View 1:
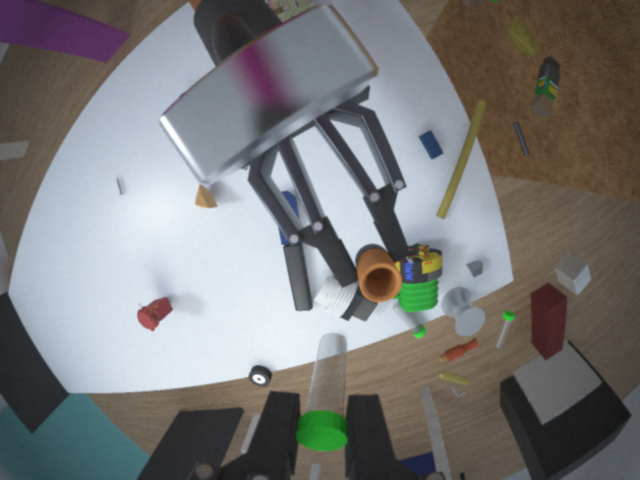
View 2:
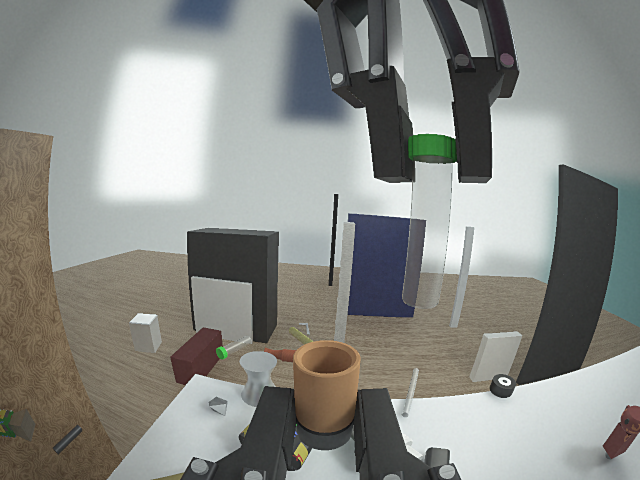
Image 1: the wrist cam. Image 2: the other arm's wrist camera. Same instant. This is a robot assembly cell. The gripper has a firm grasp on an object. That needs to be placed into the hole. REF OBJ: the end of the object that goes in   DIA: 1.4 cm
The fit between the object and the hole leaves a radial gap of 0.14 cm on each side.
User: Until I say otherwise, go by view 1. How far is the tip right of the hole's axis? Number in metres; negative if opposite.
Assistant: -0.0283
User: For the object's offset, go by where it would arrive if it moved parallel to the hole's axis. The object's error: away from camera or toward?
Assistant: Away from the camera.
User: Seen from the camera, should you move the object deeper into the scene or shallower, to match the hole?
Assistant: Shallower
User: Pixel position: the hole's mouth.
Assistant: (381, 283)
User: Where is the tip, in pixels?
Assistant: (333, 342)
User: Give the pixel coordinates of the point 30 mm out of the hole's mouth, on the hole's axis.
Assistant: (392, 312)
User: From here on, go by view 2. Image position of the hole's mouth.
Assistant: (326, 356)
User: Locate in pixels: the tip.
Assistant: (419, 302)
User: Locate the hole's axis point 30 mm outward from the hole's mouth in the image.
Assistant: (328, 267)
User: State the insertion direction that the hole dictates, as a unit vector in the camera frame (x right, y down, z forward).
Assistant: [0.00, 0.99, 0.17]
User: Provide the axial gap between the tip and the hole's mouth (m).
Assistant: 0.0141 m
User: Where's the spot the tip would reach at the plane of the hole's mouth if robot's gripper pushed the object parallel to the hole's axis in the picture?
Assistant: (415, 335)
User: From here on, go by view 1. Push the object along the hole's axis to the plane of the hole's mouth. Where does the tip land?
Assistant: (333, 327)
